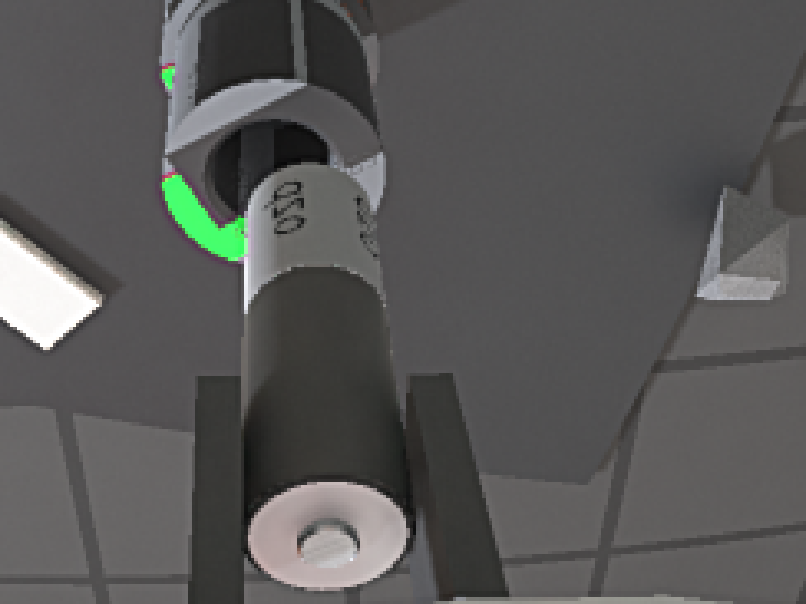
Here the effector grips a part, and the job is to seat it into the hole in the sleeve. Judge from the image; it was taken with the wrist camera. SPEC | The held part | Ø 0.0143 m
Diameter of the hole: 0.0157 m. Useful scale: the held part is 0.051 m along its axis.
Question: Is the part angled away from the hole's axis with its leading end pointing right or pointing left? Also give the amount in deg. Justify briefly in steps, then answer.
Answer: Leading end at (309, 216)
50 mm back along its center line: (327, 538)
If it were straight, that would be at (333, 562)
The difference has a component of 4.5 px left
At about 12.3 px/mm, that's 4.5 / 12.3 = 0.4 mm
Its rear end leans asin(0.4 / 50) = 0° that way
=> 0°
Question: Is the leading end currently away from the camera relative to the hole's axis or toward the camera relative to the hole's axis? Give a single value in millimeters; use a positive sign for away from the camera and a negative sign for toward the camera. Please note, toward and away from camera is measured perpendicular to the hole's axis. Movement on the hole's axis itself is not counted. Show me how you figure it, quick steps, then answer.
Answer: Leading end at (309, 216), hole at (274, 177)
Gap along the axis ≈ 14.6 mm
Pushed straight in, it lands at (304, 148)
Its miss has a component of 27.1 px toward the camera
Scale that way ≈ 6.79 px/mm
Offset = 27.1 / 6.79 = 4.0 mm
=> -4.0
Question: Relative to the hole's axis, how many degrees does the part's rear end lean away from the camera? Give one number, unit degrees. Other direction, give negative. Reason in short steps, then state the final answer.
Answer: Leading end at (309, 216)
50 mm back along its center line: (327, 538)
If it were straight, that would be at (333, 562)
The difference has a component of 23.6 px toward the camera
At about 7.66 px/mm, that's 23.6 / 7.66 = 3.1 mm
Its rear end leans asin(3.1 / 50) = 4° that way, so its leading end points away from the camera
=> -4
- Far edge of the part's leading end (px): (311, 268)
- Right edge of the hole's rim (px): (337, 173)
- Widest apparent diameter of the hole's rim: 126 px
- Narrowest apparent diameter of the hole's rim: 104 px
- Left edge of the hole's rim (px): (211, 180)
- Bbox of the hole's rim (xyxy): [211, 123, 336, 228]
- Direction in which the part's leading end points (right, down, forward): [0.02, -0.43, 0.90]
